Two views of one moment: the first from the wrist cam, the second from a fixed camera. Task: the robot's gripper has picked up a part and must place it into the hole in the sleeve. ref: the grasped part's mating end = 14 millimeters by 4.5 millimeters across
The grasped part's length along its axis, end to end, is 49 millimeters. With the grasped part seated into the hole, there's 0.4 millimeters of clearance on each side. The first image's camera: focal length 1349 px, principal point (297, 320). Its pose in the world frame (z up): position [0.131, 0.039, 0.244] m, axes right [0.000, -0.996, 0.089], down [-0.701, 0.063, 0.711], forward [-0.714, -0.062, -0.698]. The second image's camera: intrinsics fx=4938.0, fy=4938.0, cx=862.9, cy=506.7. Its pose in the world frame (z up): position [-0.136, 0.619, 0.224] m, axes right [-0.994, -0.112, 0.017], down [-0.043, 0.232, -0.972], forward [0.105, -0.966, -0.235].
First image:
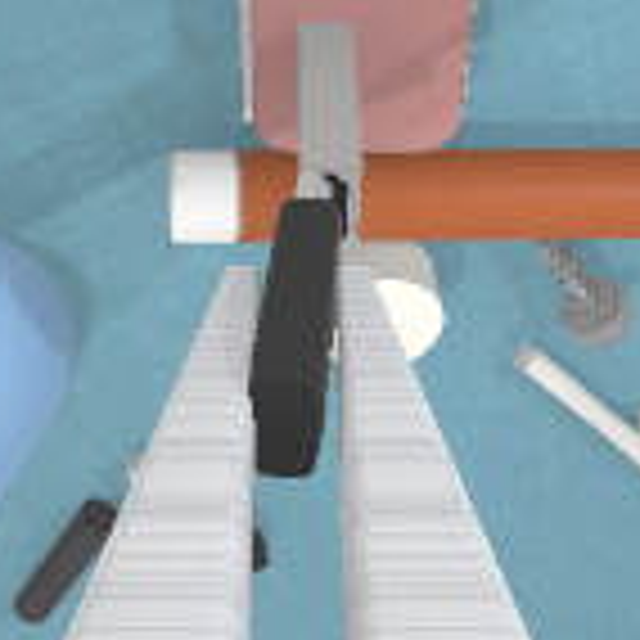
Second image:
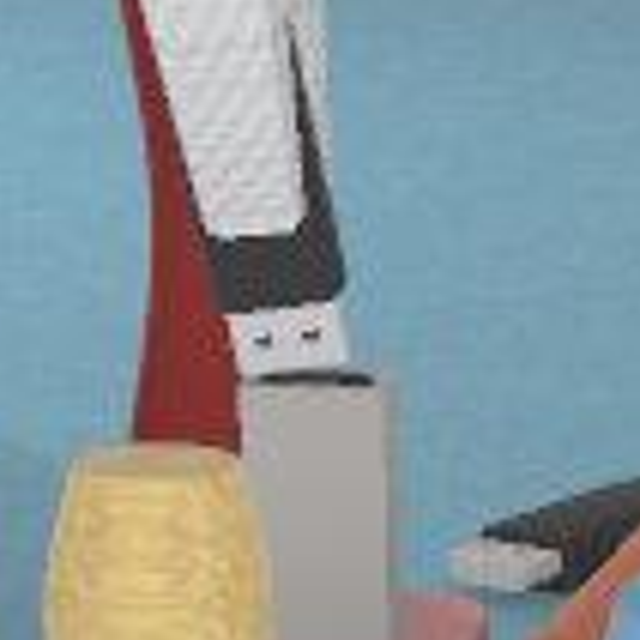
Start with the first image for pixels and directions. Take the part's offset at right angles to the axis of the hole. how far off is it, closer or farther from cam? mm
closer, 2 mm
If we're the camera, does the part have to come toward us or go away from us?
away from us
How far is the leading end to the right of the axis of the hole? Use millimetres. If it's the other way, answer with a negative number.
-2
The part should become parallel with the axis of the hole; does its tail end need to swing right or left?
Right
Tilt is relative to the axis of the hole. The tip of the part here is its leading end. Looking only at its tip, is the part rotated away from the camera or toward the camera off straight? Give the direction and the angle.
Away from the camera, 10°
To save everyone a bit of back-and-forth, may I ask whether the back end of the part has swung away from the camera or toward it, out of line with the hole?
Toward
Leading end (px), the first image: (314, 213)
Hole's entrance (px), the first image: (330, 211)
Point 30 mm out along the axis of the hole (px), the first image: (335, 359)
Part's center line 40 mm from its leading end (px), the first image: (289, 381)
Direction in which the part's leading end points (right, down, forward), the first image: [0.09, -0.58, 0.81]
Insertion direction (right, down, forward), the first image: [-0.01, -0.71, 0.70]
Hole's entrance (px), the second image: (318, 378)
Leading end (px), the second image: (298, 363)
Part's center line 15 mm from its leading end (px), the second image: (272, 252)
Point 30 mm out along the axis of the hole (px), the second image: (312, 146)
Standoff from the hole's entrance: 2 mm
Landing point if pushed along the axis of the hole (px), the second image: (299, 382)
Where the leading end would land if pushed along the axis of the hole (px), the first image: (314, 202)
